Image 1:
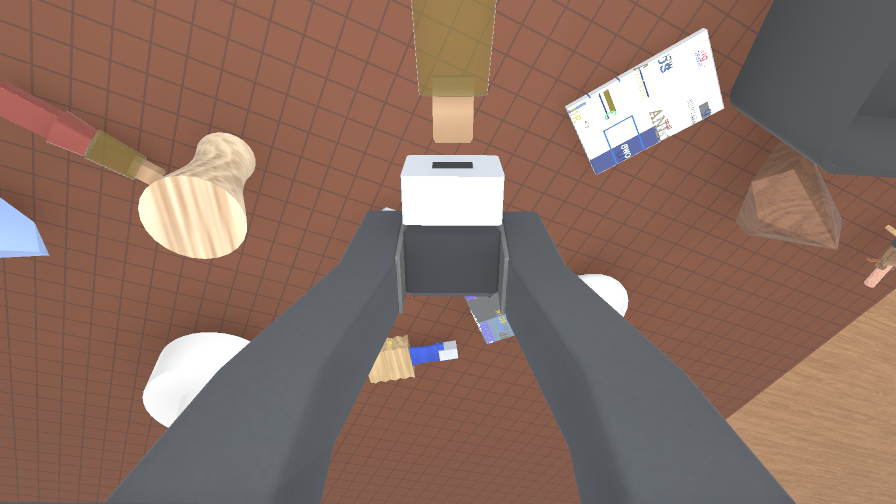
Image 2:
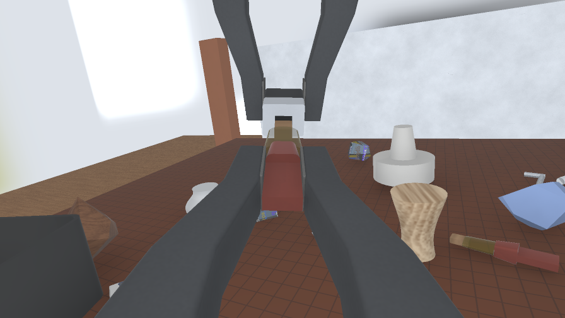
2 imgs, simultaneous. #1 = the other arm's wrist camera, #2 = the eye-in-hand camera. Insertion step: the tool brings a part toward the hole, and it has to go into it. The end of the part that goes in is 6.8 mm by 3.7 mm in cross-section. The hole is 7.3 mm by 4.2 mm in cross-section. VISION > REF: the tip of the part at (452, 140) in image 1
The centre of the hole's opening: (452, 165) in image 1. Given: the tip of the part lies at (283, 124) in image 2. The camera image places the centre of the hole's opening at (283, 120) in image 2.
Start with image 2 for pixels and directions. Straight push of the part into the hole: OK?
Yes. It's lined up and straight, so push it straight in.
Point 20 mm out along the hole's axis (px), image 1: (453, 44)
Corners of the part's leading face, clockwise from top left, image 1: (436, 138), (469, 138), (470, 143), (435, 142)
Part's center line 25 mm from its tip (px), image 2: (283, 153)
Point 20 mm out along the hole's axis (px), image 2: (283, 141)
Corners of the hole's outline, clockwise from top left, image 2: (274, 115), (292, 116), (292, 125), (274, 125)
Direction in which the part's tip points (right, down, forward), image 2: [0.01, -0.49, 0.87]
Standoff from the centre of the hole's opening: 4.4 mm
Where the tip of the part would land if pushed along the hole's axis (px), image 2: (283, 120)
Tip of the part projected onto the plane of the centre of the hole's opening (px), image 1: (452, 165)
